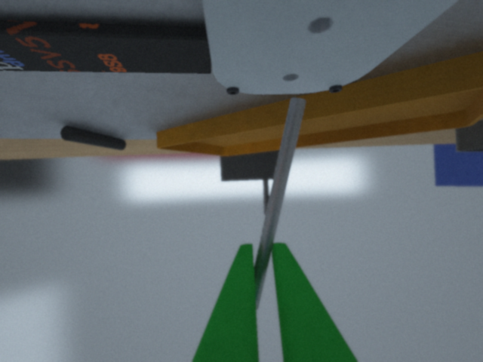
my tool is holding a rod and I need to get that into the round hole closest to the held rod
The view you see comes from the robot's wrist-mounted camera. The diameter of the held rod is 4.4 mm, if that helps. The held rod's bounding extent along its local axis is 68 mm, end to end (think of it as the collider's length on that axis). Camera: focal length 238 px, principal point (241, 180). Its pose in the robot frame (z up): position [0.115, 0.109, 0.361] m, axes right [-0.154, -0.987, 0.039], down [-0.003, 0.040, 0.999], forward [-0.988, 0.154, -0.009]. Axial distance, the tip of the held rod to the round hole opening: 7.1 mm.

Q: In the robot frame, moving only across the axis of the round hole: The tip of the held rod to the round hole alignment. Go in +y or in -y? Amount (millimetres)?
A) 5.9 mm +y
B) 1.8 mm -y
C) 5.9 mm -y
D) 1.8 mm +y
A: D
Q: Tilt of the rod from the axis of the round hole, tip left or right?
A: right
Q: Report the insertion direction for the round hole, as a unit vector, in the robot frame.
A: [0.00, 0.00, -1.00]
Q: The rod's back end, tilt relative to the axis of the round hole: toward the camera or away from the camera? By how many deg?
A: away, 8 degrees
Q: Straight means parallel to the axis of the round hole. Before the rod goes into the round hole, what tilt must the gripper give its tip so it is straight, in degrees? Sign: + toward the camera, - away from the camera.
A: -8°
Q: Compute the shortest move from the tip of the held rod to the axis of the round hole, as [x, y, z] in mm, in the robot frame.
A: [-1.5, 1.8, 0.0]
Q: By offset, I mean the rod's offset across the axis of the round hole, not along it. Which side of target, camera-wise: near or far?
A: Near.
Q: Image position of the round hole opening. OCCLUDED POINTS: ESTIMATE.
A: (290, 77)
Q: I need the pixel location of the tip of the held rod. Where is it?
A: (298, 99)
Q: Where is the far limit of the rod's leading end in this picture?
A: (298, 100)
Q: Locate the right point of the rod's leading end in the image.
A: (306, 100)
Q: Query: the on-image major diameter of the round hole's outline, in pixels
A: 16 px
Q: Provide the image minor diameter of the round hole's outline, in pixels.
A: 7 px
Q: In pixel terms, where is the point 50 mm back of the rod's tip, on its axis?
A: (262, 258)
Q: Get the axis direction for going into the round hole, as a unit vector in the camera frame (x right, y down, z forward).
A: [-0.04, -1.00, 0.01]
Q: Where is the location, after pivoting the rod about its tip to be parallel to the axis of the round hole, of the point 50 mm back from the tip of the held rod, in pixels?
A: (305, 275)
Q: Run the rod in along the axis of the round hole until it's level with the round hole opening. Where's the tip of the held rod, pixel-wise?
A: (297, 74)
